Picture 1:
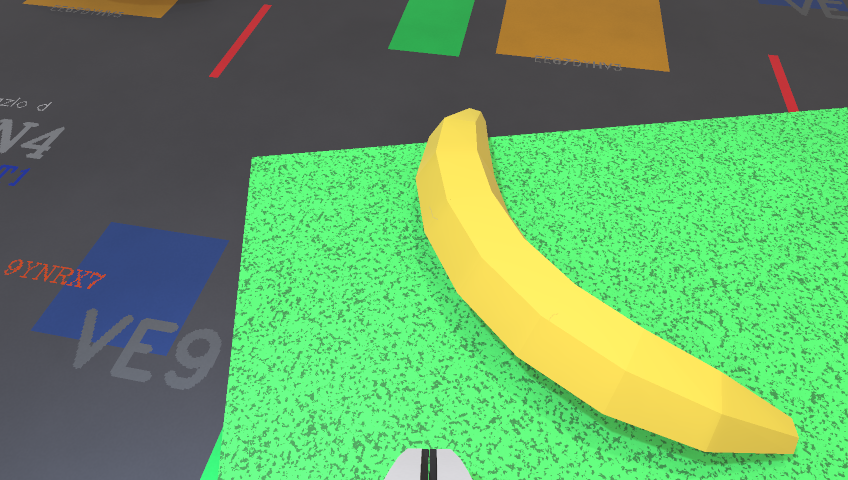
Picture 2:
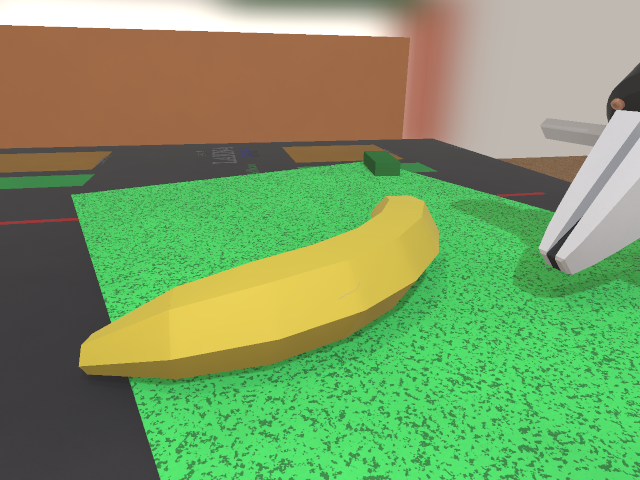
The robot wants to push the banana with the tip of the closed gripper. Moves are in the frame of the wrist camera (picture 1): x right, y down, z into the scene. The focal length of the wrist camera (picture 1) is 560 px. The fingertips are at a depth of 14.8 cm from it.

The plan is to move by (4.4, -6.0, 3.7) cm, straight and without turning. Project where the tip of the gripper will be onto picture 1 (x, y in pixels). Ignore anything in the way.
(561, 238)

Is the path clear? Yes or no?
No

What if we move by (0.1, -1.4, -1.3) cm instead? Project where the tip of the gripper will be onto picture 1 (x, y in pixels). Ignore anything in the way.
(431, 428)

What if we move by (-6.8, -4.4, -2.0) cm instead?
(128, 308)
